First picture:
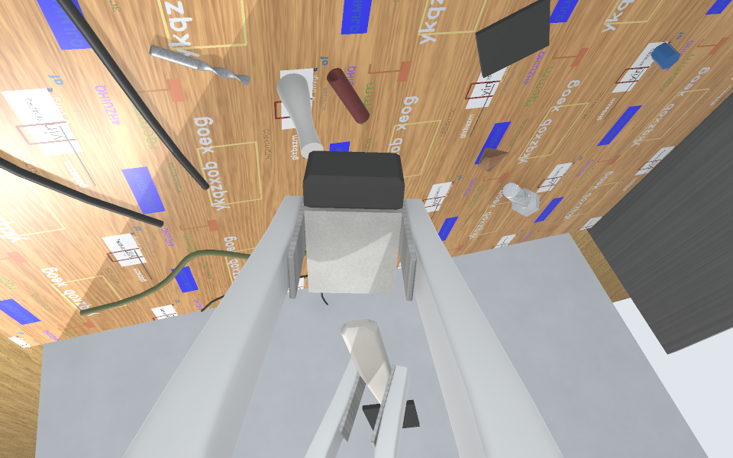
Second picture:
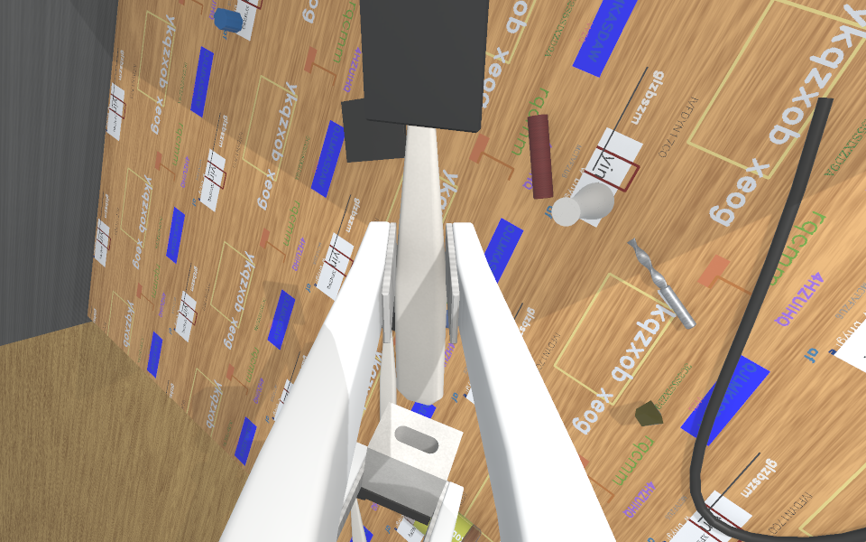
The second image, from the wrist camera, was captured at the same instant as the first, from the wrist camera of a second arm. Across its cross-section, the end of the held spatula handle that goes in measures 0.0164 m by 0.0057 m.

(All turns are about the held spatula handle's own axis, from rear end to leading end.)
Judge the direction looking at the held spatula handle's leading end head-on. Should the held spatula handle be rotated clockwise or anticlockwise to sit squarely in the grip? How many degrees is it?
clockwise, 21°
